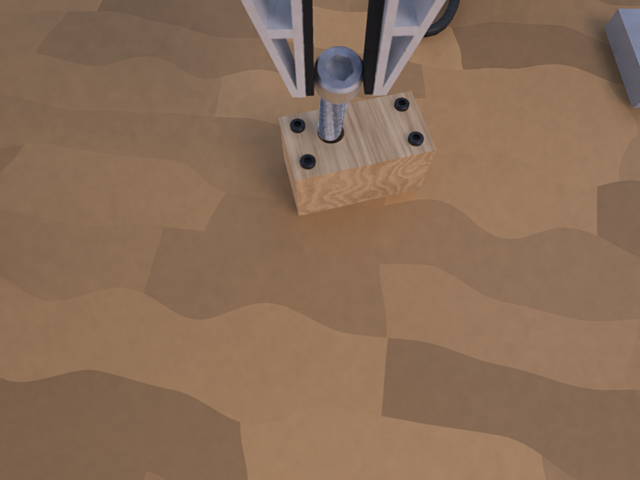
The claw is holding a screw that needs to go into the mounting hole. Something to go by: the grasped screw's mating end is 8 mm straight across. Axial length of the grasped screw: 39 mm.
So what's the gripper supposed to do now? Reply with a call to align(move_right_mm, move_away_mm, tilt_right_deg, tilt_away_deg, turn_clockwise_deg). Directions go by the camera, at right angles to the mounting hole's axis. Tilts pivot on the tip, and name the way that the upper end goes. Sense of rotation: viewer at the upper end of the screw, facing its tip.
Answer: align(0.6, 0.0, -3, 16, 0)
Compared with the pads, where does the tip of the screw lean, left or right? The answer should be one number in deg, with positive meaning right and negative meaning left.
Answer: -2
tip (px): (329, 130)
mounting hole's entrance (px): (330, 132)
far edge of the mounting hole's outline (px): (331, 121)
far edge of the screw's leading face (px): (329, 119)
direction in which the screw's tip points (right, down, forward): [-0.04, 0.12, 0.99]
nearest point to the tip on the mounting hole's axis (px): (330, 130)
